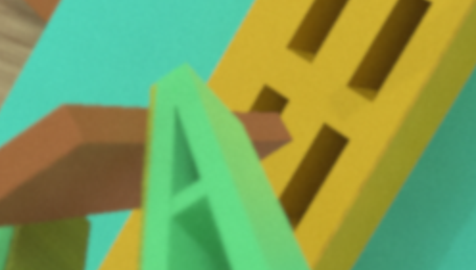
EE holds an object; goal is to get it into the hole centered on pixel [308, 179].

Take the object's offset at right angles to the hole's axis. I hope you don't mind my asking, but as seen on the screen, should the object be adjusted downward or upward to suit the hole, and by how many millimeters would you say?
Downward, 4.5 mm
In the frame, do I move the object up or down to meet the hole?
down
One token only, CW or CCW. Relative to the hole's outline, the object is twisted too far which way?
CW
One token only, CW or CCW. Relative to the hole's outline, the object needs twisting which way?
CCW
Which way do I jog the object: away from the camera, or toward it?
toward
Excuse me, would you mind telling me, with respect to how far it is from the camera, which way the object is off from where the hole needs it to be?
Too far from the camera
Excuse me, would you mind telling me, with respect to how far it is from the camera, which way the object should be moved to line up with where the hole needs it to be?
Nearer the camera
